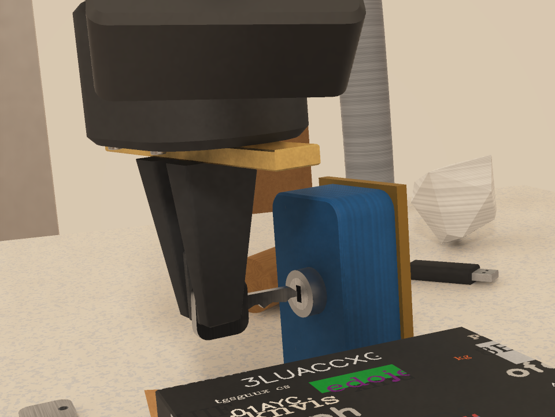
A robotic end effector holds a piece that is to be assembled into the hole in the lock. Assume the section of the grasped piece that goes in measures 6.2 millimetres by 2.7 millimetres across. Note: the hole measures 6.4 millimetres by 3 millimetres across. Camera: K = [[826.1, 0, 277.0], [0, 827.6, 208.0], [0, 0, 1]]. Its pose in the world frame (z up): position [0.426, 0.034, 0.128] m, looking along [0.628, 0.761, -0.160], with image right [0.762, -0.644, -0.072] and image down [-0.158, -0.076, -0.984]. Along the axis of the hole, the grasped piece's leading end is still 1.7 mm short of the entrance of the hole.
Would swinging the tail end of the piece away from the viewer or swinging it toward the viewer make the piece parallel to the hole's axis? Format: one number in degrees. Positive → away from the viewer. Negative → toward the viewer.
-1

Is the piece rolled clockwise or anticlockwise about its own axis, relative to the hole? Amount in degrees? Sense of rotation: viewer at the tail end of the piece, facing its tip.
1° clockwise

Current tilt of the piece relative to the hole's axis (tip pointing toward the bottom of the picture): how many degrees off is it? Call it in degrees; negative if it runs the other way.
3

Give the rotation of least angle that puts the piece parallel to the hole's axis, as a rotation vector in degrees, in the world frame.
[0, -2, 2]

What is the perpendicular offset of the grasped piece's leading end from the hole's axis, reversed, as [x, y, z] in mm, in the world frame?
[0.0, 0.0, -0.6]

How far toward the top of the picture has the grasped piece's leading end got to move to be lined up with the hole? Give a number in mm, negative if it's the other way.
-0.5
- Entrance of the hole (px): (298, 293)
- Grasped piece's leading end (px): (295, 293)
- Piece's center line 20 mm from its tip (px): (248, 302)
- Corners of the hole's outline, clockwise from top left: (296, 284), (300, 286), (301, 302), (297, 301)
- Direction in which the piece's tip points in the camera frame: [0.85, -0.11, 0.51]
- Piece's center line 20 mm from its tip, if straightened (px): (249, 304)
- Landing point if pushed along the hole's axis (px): (298, 292)
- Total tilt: 3°
